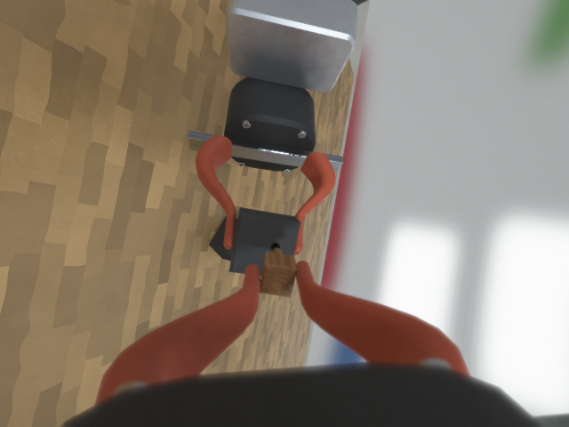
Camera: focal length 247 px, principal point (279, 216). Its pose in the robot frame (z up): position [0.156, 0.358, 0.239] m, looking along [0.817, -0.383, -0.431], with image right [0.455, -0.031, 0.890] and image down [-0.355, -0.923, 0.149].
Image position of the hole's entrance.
(275, 247)
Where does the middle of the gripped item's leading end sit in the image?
(276, 252)
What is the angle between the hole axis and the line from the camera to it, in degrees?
21
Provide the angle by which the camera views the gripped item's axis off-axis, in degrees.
21
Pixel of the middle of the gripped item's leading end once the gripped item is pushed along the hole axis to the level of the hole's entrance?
(275, 247)
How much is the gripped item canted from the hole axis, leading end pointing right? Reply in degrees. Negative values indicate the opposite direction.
6
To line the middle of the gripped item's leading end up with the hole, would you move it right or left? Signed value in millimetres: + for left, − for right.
0.0
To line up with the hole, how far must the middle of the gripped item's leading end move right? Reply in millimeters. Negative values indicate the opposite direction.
0.0
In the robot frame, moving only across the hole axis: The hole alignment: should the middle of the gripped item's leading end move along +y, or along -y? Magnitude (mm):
0.0 mm
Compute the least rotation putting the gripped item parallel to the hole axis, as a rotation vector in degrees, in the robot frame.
[1, 6, -1]
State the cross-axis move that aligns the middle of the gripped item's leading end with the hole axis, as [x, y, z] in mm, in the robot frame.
[0.0, 0.0, 0.0]
